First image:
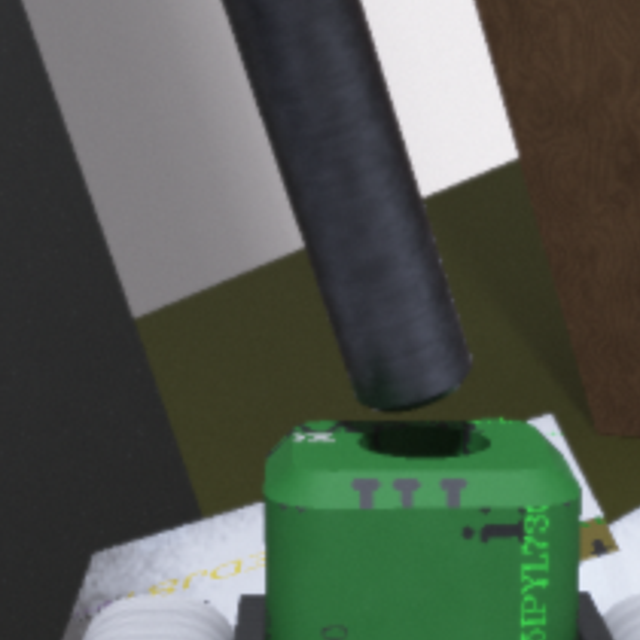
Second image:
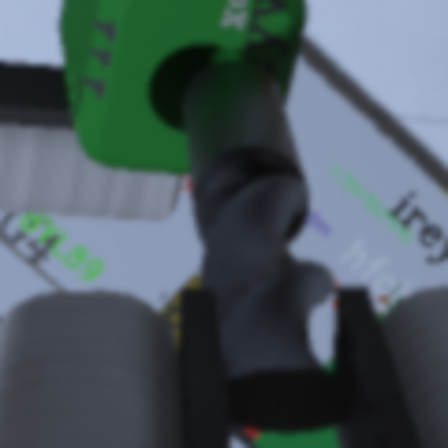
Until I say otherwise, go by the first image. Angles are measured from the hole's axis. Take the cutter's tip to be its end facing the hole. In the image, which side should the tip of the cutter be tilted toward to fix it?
Left
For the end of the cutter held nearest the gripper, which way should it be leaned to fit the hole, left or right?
right
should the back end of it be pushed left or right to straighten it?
right
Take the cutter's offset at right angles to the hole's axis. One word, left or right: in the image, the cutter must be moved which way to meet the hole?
right
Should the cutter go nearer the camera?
Yes
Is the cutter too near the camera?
No
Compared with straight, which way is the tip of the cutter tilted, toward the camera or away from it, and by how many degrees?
Away from the camera, 11°
